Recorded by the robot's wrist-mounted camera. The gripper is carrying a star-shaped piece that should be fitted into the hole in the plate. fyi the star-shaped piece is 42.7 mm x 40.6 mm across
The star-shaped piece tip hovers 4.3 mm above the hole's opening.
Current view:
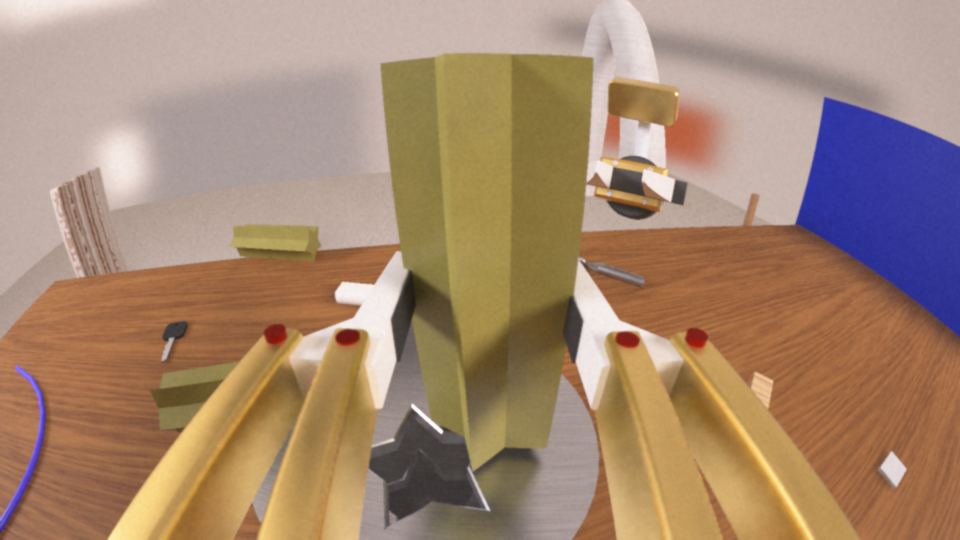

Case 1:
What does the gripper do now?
Tilt the star-shaped piece's back end 3.9° to the right and 2.3° away from the viewer, pivoting on its tip. Move the star-shaped piece 24.2 mm to the left and 16.3 mm toward the viewer. Then guide it straight in.

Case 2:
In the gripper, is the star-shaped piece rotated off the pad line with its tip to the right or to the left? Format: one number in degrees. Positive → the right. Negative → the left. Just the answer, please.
2.2

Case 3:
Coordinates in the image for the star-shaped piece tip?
[492, 420]

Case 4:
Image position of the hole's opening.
[424, 463]

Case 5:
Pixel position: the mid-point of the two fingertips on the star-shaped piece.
[485, 270]

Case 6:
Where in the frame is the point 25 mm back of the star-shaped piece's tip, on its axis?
[492, 375]

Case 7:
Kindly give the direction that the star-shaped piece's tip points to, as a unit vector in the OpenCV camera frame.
[0.02, 0.85, 0.52]

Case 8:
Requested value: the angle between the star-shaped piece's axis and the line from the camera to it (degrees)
35.1°

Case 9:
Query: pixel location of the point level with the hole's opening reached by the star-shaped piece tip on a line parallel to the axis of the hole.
[492, 427]
